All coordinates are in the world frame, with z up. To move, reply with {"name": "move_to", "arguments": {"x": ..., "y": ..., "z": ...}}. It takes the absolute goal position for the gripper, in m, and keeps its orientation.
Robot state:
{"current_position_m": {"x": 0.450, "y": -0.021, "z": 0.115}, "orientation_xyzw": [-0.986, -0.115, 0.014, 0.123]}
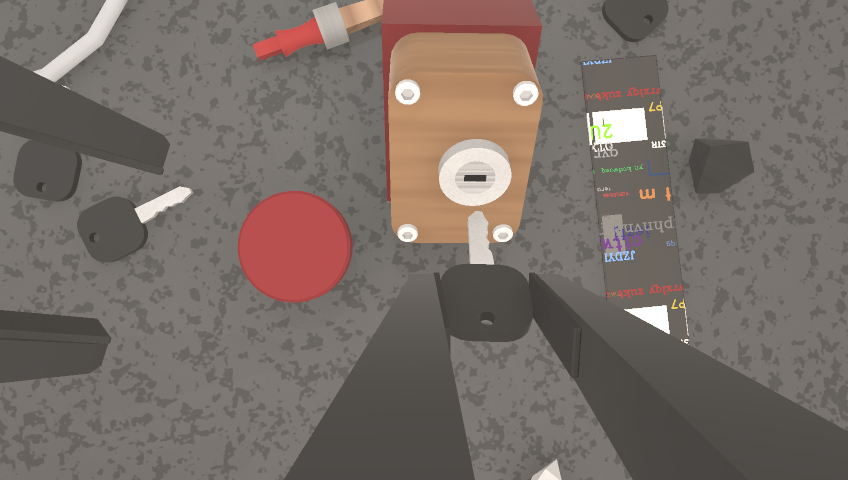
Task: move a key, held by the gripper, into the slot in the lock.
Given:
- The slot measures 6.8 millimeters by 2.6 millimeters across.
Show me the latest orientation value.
[-0.986, -0.115, 0.014, 0.123]

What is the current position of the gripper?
{"x": 0.450, "y": -0.021, "z": 0.115}
